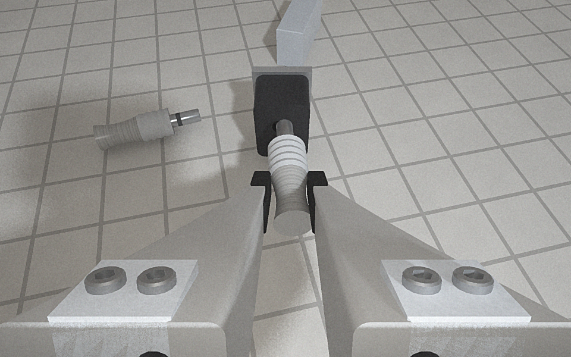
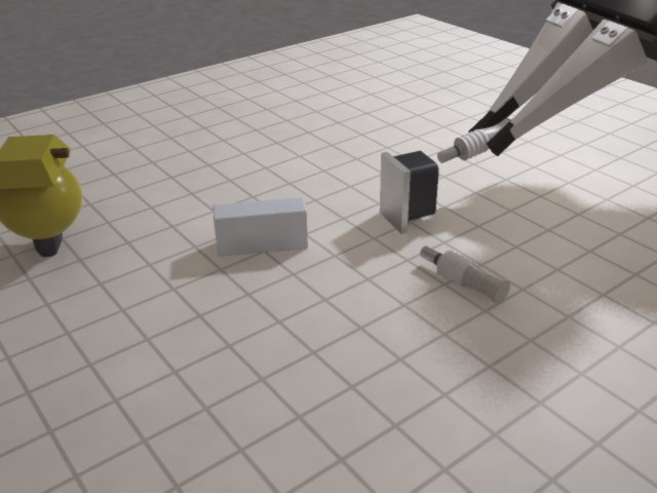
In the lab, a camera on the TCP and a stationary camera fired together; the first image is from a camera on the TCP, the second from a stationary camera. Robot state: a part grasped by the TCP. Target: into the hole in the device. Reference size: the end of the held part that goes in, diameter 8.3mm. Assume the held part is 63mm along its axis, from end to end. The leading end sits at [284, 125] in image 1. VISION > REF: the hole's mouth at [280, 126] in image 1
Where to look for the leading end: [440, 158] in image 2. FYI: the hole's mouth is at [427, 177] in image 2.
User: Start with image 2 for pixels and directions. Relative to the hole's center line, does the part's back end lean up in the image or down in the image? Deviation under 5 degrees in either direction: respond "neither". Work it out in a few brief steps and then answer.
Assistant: Leading end at [440, 158]
30 mm back along its center line: [474, 143]
If it were straight, that would be at [475, 150]
The difference has a component of 6.5 px up in the image
At about 1.38 px/mm, that's 6.5 / 1.38 = 4.7 mm
Its back end leans asin(4.7 / 30) = 9° that way, so its leading end points down in the image
Answer: Up
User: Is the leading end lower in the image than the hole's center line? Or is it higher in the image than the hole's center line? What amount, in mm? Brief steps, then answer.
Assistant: Leading end at [440, 158], hole at [427, 177]
Gap along the axis ≈ 11.0 mm
Pushed straight in, it lands at [427, 161]
Its miss has a component of 15.9 px up in the image
Scale that way ≈ 1.4 px/mm
Offset = 15.9 / 1.4 = 11.4 mm
Answer: Higher, 11.4 mm
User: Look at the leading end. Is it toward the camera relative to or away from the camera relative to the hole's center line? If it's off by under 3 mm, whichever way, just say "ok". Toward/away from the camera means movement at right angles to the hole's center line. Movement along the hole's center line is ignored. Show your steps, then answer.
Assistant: Image 2: leading end at [440, 158], hole at [427, 177]
Image 1: leading end at [284, 125], hole at [280, 126]
Let g be the gap along the axis, d the offset away from image 2's camera, and s the offset downward in image 2
s ≈ -11.3 mm
In image 2 it looks 11.9 mm out along the axis: 0.88 g - 0.47 d - 0.01 s = 11.9
In image 1 it looks 1.7 mm across the axis (right is positive): 0.87 d - 0.49 s = 1.7
Solving: g = 11.0 mm, d = -4.4 mm
Answer: Toward
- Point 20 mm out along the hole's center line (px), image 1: [280, 154]
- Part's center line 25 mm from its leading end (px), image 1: [287, 158]
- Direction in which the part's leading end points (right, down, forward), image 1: [-0.07, -0.71, 0.70]
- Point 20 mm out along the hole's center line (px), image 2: [451, 171]
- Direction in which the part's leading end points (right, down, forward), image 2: [-0.87, 0.39, -0.30]
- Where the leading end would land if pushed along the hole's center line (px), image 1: [284, 110]
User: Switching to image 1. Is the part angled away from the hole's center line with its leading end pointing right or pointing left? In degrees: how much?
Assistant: Left, 4 degrees
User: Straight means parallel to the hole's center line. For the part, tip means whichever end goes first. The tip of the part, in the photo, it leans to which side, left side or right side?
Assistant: left
